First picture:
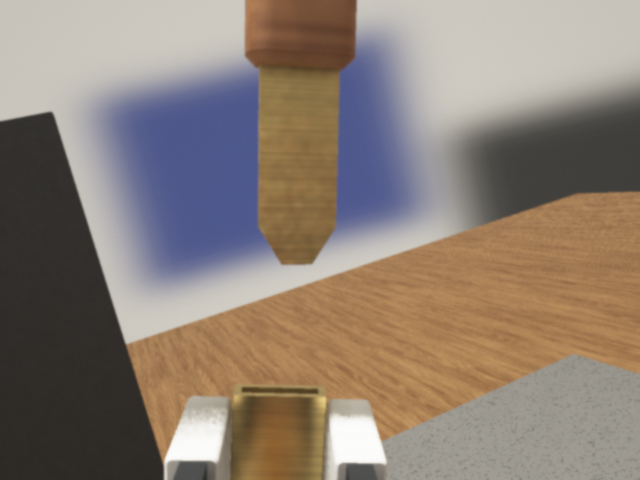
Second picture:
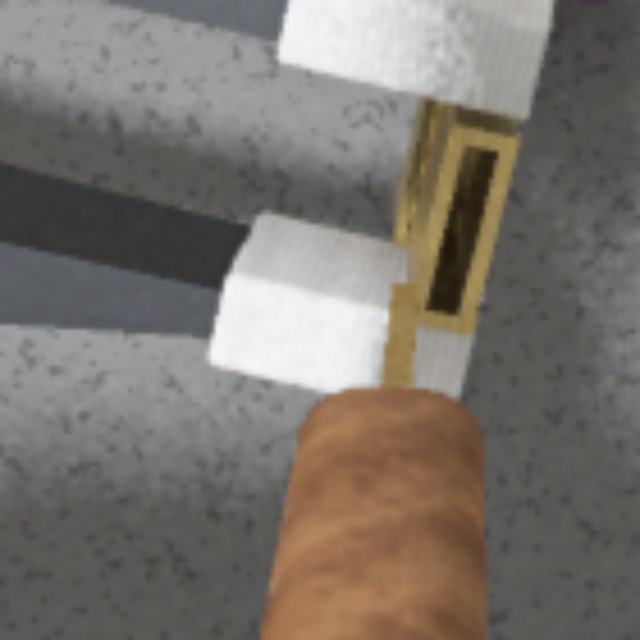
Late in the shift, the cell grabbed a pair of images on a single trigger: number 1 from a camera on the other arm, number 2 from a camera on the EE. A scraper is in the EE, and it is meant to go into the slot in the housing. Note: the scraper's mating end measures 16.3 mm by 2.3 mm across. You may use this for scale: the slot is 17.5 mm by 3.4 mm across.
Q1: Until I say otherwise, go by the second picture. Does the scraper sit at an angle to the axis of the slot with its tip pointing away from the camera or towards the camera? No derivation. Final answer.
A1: Away
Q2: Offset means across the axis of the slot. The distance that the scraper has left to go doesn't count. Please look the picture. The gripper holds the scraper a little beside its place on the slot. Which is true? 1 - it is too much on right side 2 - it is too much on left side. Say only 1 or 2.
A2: 2
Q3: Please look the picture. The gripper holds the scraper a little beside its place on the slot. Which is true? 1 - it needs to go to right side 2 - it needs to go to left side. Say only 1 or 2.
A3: 1
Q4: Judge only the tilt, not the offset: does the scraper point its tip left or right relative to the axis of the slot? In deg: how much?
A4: Right, 1°
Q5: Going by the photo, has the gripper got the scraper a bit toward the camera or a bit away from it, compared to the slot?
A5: A bit away from the camera, 1.3 mm.
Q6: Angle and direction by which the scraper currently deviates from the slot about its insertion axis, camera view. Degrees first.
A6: 10° counterclockwise
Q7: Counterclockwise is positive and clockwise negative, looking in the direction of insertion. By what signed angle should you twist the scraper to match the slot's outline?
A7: -10°
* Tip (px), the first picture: (296,264)
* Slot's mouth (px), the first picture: (280,390)
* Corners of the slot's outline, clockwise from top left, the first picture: (242,386), (318,388), (318,394), (240,392)
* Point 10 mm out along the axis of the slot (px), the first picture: (281,347)
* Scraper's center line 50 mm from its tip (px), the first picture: (300,19)
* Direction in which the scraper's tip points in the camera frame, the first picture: [-0.02, 0.99, 0.13]
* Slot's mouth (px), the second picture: (461,231)
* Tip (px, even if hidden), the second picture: (402,346)
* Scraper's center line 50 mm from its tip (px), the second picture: (382,574)
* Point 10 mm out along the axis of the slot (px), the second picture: (462,262)
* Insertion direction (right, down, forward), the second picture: [-0.06, -0.19, 0.98]
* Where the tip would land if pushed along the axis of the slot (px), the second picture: (406,244)
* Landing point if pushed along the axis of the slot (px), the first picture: (291,399)
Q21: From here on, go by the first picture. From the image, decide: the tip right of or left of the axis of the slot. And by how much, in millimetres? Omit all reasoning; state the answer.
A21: Right, 2.6 mm
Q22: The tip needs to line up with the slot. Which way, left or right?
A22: Left
